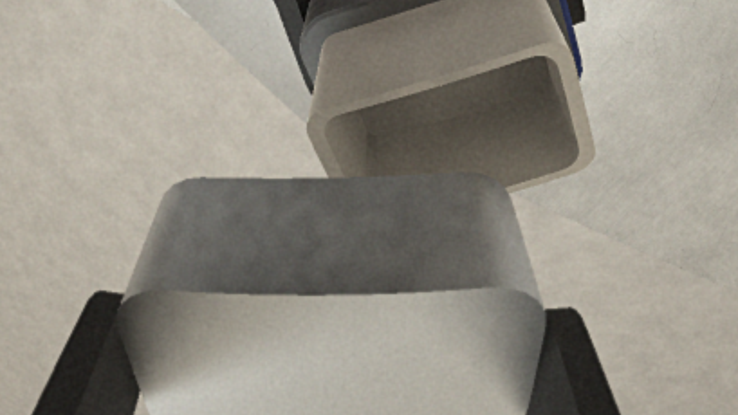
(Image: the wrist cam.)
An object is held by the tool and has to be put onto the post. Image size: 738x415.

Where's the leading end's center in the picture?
(337, 264)

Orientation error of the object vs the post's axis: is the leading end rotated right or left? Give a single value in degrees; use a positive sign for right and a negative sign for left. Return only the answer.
-3

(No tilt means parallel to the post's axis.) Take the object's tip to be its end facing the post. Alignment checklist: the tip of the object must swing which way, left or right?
right

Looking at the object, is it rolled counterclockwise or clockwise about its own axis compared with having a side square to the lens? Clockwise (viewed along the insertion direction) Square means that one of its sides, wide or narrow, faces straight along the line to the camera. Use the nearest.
counterclockwise

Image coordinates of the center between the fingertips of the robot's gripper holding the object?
(334, 332)

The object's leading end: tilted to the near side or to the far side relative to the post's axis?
far side

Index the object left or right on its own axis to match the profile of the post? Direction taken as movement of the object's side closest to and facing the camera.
left

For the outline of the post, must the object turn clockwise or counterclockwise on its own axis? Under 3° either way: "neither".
counterclockwise

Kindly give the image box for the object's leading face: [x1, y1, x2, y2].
[151, 166, 515, 332]

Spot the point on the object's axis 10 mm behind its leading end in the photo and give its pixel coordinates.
(334, 328)

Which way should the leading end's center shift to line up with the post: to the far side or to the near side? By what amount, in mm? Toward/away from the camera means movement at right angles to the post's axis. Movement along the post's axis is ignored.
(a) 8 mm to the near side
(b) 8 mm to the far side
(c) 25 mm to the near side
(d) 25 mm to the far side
a

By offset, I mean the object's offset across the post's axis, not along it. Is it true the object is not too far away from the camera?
No

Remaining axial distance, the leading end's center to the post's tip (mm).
13 mm

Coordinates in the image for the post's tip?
(455, 145)

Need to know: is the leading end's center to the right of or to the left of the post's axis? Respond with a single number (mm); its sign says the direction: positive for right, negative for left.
-14

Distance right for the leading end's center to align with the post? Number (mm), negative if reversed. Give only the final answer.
+14

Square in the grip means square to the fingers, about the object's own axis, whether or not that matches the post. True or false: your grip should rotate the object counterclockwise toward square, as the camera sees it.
False

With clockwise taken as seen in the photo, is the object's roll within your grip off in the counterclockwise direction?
Yes
